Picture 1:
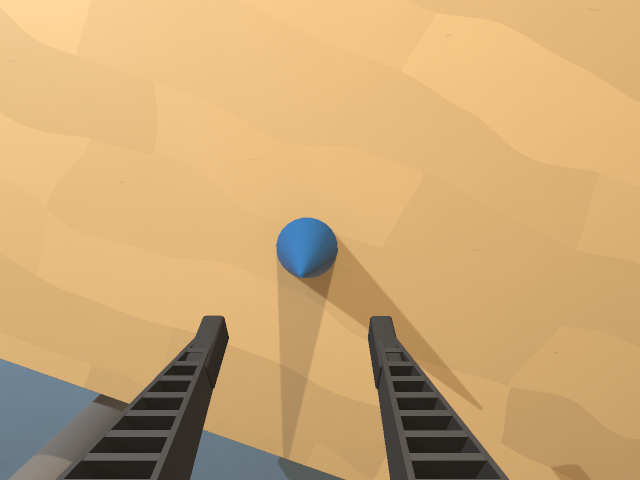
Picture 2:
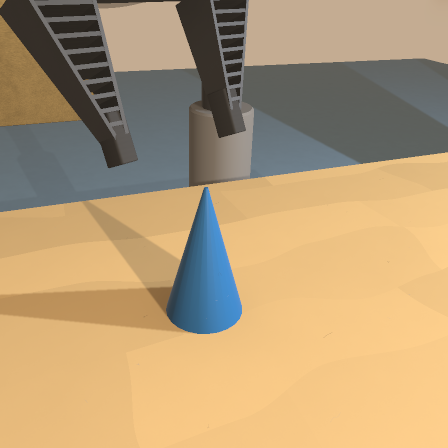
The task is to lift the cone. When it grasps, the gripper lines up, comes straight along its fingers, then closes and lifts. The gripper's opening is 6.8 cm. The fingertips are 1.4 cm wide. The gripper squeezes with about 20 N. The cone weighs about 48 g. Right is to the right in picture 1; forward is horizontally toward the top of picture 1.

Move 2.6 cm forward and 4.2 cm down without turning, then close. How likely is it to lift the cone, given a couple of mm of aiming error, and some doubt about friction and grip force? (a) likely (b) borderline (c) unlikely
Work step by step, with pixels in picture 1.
Open fingertips: (245, 257) and (359, 257)
Their height above the table: 5.8 cm
Way in: clear.
The fingers overlap it by 2.6 cm from their tips.
Width at the pads: 1.6 cm
Once gripped, the pads press on it about 15° from head-on.
Weight: about 48 g
Center of mass: (305, 253)
The pads can hold that.
Answer: a

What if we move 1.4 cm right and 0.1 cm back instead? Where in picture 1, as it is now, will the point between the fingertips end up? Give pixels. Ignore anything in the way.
(327, 328)

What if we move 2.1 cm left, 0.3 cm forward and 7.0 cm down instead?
(274, 280)

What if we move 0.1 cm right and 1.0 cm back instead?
(299, 347)

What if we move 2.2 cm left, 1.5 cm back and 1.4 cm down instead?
(258, 343)
